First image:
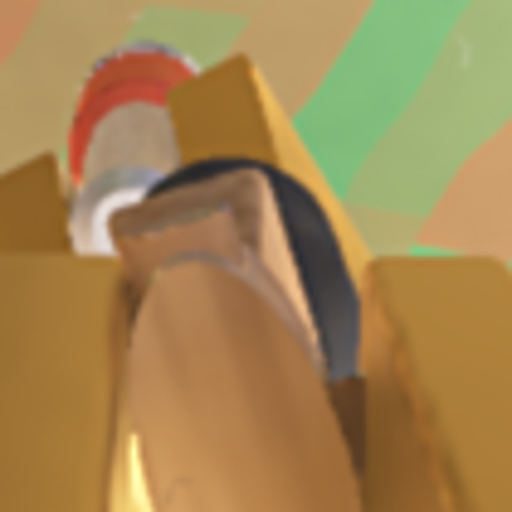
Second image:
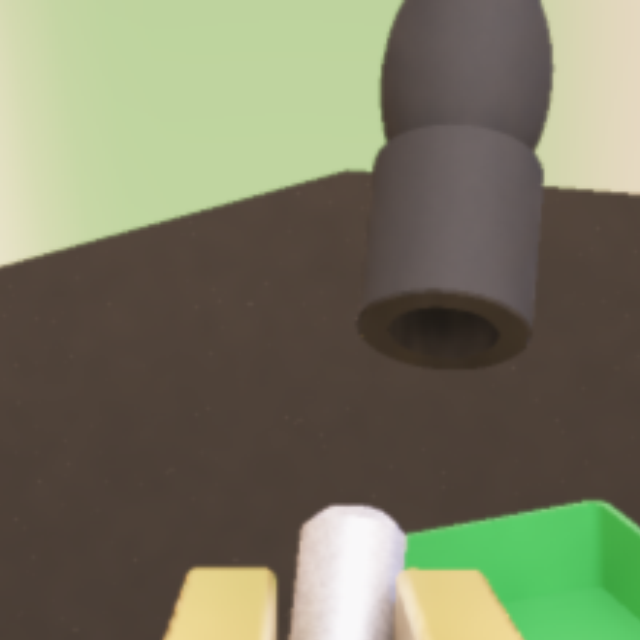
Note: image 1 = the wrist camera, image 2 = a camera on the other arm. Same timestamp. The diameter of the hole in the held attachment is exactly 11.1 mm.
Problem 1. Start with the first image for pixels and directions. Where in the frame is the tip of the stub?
[132, 229]

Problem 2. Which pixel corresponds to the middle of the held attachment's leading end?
[228, 266]

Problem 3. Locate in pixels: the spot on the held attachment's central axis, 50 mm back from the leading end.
[241, 399]

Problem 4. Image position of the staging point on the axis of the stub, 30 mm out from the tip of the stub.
[125, 290]

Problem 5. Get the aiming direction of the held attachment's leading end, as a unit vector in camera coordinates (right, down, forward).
[0.00, -0.24, 0.97]

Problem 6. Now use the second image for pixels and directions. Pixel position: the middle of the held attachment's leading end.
[443, 333]

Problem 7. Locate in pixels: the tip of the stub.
[355, 517]

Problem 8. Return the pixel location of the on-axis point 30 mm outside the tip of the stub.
[382, 249]

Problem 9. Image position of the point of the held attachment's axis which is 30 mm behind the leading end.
[467, 72]

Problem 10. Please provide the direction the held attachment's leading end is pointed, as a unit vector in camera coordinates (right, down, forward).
[-0.10, 0.96, -0.24]

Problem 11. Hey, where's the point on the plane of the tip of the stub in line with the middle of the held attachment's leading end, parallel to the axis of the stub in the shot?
[427, 511]

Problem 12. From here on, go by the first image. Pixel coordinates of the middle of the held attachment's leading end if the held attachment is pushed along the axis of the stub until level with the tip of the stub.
[225, 229]

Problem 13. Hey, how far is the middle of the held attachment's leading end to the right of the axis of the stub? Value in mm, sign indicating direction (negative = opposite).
7.9

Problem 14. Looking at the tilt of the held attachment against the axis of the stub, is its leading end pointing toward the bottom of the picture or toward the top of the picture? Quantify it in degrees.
0°
